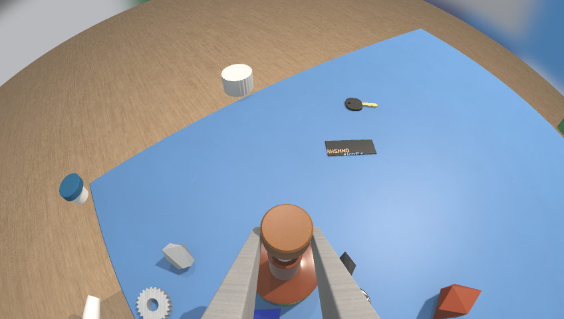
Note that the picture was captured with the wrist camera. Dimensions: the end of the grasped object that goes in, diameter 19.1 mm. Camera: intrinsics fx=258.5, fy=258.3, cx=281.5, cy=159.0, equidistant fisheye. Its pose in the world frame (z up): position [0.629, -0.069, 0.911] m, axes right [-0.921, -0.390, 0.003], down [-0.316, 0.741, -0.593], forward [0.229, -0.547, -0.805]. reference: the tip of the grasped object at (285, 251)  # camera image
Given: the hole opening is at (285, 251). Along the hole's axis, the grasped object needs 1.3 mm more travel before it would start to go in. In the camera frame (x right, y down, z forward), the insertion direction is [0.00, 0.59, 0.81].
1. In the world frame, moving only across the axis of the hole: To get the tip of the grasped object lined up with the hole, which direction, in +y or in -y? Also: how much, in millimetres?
+y, 0.1 mm

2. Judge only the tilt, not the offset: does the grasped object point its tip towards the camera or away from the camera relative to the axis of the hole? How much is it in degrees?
0°

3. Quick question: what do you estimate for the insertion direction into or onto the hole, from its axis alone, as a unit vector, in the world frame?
[0.00, 0.00, -1.00]

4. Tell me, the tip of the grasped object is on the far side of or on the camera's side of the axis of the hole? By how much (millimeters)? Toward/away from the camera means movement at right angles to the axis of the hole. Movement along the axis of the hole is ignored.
far side, 0.1 mm

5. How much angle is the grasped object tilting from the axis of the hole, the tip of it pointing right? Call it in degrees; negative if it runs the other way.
0

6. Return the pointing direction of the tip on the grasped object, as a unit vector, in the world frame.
[0.01, 0.00, -1.00]
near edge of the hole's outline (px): (284, 265)
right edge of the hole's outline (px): (299, 252)
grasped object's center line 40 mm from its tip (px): (286, 229)
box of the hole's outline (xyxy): [270, 238, 299, 265]
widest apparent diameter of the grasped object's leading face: 22 px
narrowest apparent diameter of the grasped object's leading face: 21 px
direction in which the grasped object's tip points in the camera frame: [-0.01, 0.59, 0.81]
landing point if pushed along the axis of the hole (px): (285, 251)
